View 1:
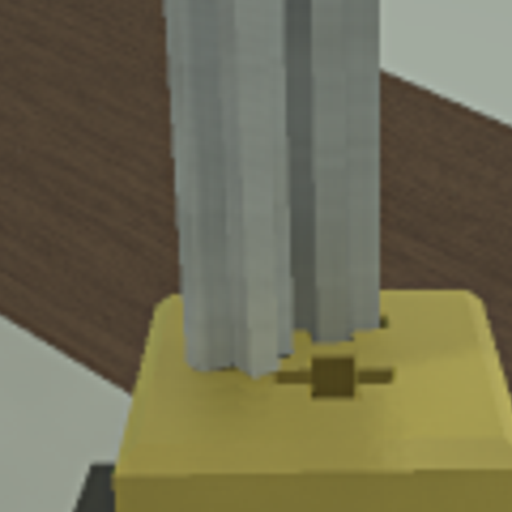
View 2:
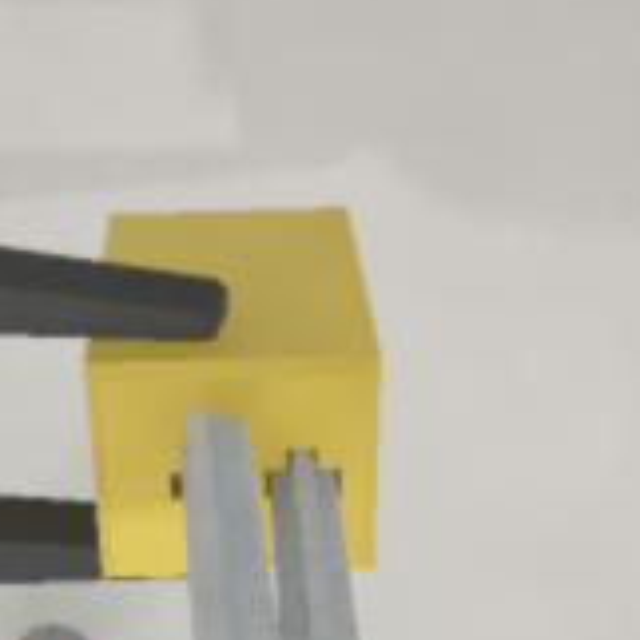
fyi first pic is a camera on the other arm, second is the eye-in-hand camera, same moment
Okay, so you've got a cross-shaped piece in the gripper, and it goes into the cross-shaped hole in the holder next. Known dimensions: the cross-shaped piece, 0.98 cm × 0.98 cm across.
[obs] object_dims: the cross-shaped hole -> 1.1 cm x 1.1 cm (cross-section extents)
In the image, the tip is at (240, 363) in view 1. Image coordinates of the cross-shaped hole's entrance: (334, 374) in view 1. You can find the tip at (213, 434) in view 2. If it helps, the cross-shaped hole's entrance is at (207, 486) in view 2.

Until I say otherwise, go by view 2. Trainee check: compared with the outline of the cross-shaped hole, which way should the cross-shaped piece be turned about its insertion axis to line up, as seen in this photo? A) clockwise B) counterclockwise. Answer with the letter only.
A

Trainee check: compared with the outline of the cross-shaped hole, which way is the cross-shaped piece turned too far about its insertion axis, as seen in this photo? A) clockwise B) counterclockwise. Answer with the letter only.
B

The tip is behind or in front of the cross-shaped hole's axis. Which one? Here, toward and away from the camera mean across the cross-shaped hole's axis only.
in front

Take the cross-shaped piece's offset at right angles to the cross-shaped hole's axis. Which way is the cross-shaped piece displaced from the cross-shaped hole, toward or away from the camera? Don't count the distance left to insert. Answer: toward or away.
toward

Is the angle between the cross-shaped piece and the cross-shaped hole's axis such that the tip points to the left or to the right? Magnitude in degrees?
2.8° left

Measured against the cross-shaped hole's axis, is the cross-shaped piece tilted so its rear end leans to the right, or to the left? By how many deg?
2.8° right
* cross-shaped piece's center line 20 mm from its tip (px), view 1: (230, 147)
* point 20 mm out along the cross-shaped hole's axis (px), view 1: (330, 160)
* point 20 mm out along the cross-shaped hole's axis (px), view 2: (206, 554)
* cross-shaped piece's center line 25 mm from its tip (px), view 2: (222, 517)
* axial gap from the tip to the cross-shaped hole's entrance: 1 mm
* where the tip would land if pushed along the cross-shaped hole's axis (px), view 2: (213, 432)
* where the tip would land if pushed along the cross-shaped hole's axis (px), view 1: (240, 371)

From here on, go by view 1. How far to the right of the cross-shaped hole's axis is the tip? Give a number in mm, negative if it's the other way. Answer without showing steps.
-9

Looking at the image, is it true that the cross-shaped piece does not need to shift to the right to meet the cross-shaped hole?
No
